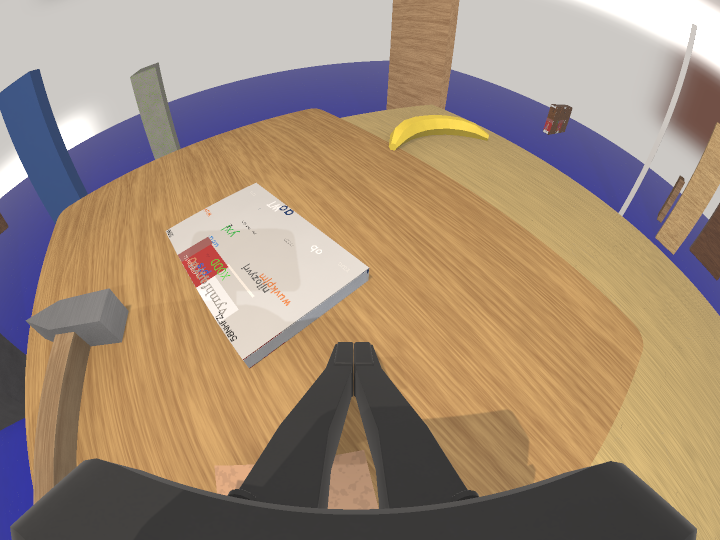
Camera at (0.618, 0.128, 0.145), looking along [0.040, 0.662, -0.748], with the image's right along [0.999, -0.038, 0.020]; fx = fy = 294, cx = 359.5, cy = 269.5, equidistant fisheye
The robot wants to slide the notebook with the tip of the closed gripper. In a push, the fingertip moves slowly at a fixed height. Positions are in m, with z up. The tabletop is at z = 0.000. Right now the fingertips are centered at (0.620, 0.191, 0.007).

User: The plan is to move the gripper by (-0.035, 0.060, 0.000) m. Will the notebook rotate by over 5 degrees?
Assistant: Yes

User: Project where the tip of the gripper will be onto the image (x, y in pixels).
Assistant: (296, 269)

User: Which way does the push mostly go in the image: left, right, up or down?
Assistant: up

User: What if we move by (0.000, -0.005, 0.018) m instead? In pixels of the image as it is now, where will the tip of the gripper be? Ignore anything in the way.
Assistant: (354, 350)
